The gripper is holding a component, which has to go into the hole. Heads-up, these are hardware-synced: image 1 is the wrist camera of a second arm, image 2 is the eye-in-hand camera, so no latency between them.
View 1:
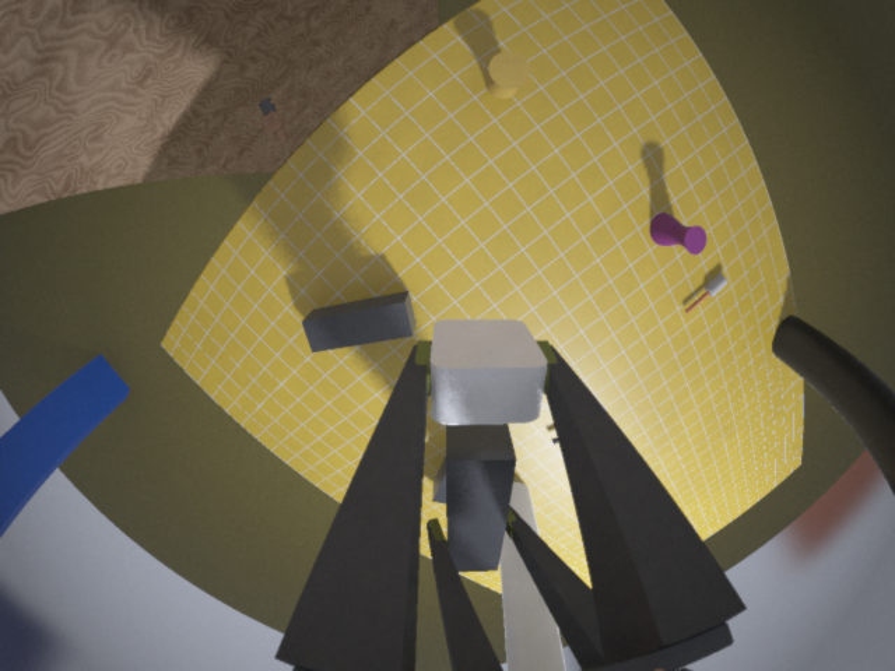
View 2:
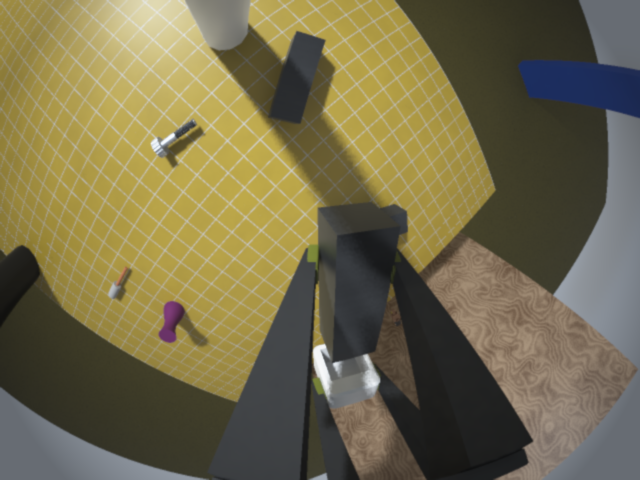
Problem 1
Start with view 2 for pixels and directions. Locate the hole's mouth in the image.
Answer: [344, 359]
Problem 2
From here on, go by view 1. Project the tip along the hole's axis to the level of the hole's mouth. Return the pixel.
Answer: [481, 389]
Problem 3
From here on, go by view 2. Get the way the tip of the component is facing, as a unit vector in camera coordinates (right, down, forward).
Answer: [0.01, 0.87, 0.50]
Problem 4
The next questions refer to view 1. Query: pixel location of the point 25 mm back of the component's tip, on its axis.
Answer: [476, 475]
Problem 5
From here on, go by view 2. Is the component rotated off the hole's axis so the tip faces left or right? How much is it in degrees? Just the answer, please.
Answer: 0°
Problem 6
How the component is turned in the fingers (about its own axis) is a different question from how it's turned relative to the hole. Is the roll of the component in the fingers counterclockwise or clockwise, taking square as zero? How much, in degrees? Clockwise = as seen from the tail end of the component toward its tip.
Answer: 17° counterclockwise
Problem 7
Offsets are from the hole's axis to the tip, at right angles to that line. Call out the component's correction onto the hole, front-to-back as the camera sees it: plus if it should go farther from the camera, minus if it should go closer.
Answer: +1.5 mm
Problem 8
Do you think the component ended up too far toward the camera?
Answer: Yes
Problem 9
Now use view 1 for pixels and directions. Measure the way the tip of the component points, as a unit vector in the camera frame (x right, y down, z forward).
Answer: [0.00, -0.93, -0.36]
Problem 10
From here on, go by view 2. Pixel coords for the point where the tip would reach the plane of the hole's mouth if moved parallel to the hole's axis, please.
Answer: [344, 361]
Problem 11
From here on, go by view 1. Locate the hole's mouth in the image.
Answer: [480, 388]
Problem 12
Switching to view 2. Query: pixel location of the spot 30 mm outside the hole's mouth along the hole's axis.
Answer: [346, 337]
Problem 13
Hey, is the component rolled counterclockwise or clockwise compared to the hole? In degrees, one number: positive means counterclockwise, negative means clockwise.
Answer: 0
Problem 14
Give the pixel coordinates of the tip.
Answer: [346, 340]
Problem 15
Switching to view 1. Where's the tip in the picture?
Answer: [479, 439]
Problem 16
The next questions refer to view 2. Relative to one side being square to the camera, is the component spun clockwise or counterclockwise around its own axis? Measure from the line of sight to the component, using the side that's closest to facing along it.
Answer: counterclockwise
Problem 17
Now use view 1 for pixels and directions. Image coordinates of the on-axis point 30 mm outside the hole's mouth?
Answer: [477, 439]
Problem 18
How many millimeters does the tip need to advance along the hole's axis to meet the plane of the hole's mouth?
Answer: 28.4 mm
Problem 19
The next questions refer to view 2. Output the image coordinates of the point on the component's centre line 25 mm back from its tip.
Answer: [348, 318]
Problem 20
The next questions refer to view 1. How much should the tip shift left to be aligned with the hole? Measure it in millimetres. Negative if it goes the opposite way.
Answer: 0.7
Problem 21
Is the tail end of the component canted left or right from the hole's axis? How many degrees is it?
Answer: 0°
